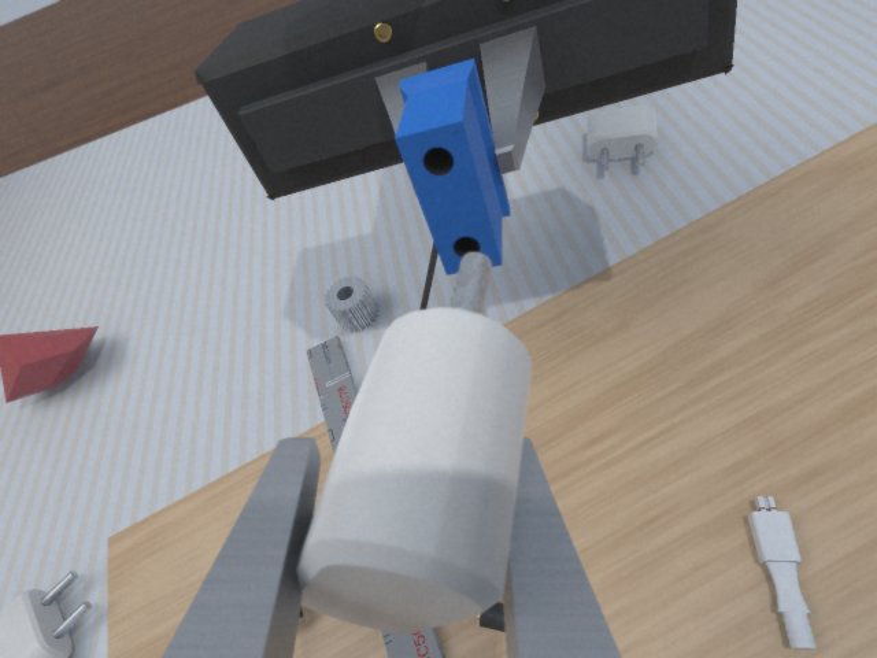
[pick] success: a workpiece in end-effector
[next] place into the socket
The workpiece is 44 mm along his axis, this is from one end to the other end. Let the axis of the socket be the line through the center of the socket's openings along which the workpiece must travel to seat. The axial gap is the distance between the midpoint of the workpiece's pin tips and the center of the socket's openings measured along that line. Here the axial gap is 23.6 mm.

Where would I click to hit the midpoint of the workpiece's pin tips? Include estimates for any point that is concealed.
(454, 299)

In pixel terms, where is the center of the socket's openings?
(453, 207)

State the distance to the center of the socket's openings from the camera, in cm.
10.0 cm

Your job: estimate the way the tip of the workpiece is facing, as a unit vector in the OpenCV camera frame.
[0.21, -0.77, 0.60]

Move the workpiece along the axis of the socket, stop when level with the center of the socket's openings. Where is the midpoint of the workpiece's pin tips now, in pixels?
(462, 213)

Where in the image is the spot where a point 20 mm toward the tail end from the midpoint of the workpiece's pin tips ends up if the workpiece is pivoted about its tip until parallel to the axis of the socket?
(444, 404)

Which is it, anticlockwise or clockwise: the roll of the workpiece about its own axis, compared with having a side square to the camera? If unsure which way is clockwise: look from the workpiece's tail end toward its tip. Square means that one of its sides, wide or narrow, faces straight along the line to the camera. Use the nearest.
clockwise

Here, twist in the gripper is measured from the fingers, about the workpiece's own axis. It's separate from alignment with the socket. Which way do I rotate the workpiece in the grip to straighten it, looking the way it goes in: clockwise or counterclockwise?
counterclockwise

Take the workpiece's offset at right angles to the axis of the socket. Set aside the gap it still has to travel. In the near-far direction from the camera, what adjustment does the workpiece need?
Move it nearer the camera.

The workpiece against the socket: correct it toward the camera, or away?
toward the camera

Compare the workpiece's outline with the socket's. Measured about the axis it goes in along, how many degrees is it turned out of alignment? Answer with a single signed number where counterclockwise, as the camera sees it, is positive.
-36.6 degrees

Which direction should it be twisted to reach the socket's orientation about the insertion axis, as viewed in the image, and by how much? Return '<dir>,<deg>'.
counterclockwise,36.6

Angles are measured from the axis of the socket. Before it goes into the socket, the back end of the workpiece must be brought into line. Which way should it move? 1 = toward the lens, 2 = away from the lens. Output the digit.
1

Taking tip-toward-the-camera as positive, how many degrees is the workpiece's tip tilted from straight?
6.5 degrees

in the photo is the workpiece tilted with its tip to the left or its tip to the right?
right

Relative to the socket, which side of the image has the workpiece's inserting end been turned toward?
Right

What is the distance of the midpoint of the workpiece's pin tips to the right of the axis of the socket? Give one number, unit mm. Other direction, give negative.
1.7

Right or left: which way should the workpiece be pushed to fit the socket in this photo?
It should be pushed to the left.
